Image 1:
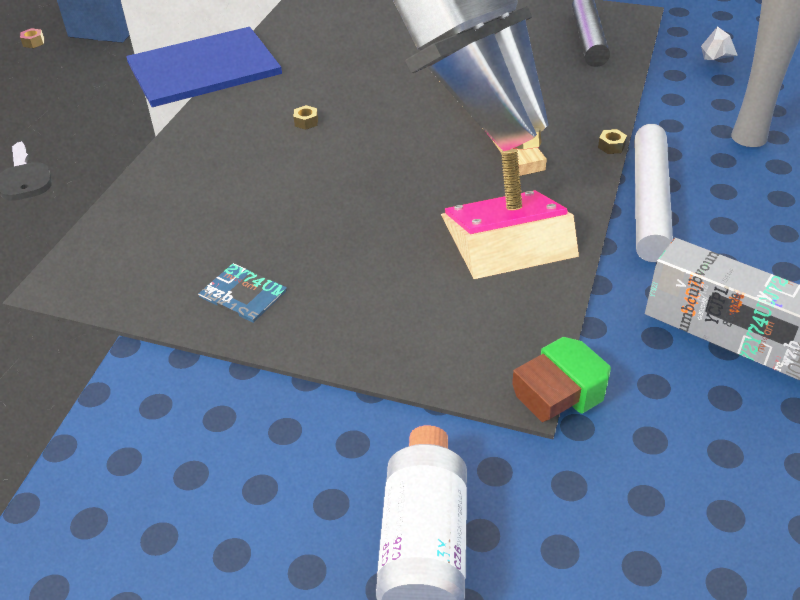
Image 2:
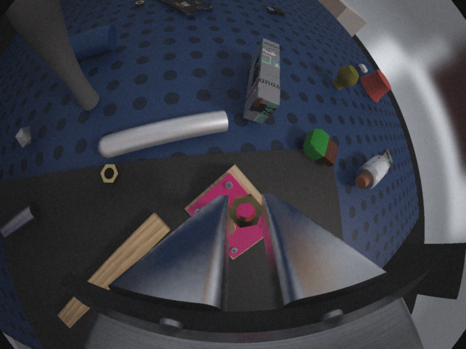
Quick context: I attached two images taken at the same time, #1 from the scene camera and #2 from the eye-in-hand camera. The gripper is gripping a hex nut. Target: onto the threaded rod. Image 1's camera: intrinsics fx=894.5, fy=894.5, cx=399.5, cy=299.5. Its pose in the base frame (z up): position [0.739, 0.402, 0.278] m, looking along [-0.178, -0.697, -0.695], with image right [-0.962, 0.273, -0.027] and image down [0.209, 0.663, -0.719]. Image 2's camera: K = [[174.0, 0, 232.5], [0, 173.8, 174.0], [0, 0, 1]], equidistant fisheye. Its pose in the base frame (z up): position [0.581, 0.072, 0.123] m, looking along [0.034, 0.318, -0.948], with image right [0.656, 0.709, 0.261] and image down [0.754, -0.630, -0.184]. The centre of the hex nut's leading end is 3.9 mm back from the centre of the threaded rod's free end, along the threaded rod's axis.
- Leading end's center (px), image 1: (526, 145)
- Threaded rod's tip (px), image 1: (509, 150)
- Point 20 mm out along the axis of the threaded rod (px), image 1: (505, 107)
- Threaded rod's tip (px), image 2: (227, 228)
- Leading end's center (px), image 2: (245, 208)
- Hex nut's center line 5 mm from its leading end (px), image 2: (245, 211)
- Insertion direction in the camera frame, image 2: [0.04, -0.08, 1.00]
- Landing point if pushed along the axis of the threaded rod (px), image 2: (245, 206)
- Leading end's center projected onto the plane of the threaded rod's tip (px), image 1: (526, 154)

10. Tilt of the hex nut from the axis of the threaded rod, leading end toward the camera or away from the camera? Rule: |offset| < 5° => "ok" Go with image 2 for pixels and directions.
ok

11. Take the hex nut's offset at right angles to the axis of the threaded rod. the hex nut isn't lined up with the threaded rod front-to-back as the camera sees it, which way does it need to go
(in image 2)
back, away from the camera

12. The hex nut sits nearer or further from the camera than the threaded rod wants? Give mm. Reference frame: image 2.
Nearer, 11.9 mm.
